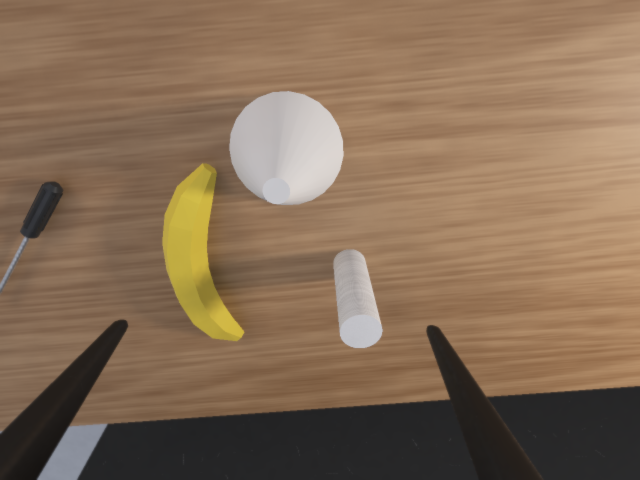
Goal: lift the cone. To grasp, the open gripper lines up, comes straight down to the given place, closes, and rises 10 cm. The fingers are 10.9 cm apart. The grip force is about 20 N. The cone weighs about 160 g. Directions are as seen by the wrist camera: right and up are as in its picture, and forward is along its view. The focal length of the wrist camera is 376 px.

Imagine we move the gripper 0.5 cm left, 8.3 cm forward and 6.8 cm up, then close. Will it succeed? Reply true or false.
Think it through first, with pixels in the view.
Open fingertips: (191, 174) and (377, 180)
Their height above the table: 5.9 cm
Way in: clear.
The fingers overlap it by 2.7 cm from their tips.
Width at the pads: 3.5 cm
Once gripped, the pads press on it about 20° from head-on.
Weight: about 160 g
Center of mass: (284, 161), 0.1 cm horizontally from the middle of where it's gripped
The pads can hold that.
Answer: true

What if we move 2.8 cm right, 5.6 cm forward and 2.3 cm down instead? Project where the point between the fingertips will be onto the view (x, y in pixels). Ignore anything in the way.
(344, 346)

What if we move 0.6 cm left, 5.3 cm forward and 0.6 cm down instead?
(278, 313)
